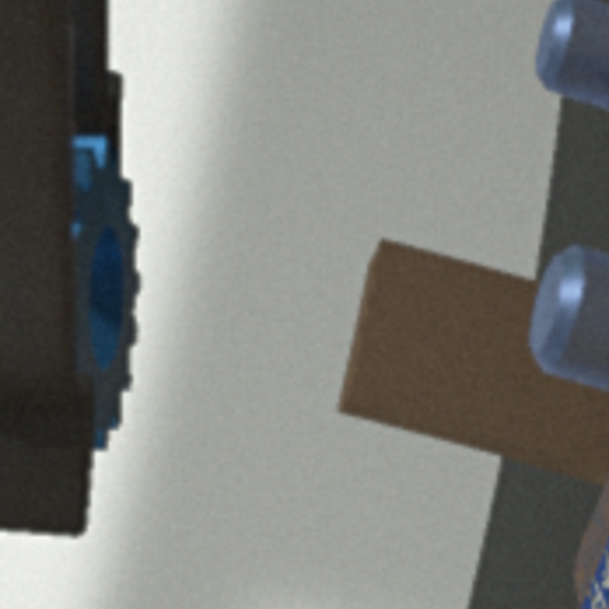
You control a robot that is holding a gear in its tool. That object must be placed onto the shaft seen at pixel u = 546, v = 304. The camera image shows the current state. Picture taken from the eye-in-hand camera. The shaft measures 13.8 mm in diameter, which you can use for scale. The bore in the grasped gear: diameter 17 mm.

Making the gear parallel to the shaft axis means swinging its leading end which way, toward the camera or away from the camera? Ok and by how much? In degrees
Away, 6 degrees
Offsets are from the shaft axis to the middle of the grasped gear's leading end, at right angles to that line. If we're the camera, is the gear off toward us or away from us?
away from us
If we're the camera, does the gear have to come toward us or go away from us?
toward us
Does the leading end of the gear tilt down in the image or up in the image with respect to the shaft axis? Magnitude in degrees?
Up, 10 degrees
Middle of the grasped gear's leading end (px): [107, 296]
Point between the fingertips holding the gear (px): [37, 331]
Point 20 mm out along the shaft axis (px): [362, 253]
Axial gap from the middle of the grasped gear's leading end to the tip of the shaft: 47 mm
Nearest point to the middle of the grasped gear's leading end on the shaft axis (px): [110, 195]
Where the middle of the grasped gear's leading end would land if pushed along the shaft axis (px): [496, 394]
